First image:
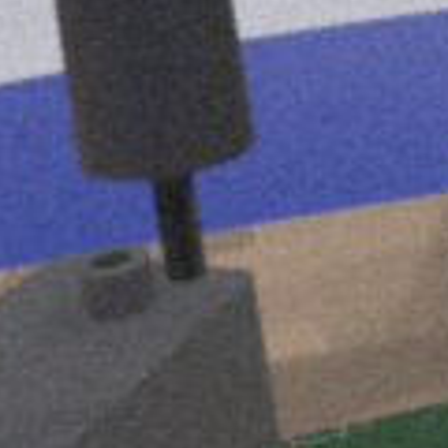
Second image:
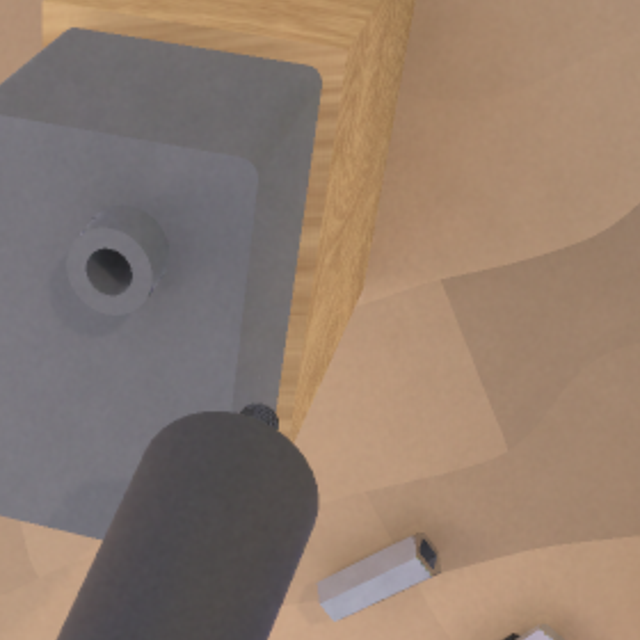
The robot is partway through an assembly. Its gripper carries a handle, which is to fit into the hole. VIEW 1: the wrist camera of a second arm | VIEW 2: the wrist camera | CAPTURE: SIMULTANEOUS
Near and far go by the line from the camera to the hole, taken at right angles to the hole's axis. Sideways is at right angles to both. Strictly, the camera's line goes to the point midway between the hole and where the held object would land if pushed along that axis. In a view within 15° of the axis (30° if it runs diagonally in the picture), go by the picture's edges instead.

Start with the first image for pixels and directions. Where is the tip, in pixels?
[187, 274]
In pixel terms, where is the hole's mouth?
[111, 260]
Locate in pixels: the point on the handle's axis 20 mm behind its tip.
[164, 138]
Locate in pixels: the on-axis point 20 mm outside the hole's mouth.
[86, 144]
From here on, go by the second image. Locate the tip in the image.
[259, 421]
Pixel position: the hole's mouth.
[109, 272]
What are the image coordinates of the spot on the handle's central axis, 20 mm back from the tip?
[224, 499]
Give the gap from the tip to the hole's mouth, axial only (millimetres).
6.4
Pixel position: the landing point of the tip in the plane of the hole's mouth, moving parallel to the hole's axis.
[270, 399]
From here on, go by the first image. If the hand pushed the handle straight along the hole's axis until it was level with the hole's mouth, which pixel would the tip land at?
[194, 315]
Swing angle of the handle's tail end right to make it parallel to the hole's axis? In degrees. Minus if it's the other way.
-1.3
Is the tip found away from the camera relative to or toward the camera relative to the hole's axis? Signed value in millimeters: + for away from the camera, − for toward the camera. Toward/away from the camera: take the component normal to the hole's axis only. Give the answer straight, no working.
-26.4
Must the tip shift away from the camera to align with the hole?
yes
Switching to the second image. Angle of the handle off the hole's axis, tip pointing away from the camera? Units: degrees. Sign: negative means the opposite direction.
+0.8
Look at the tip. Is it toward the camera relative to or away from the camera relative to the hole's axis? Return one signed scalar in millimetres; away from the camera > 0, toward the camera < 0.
+2.6
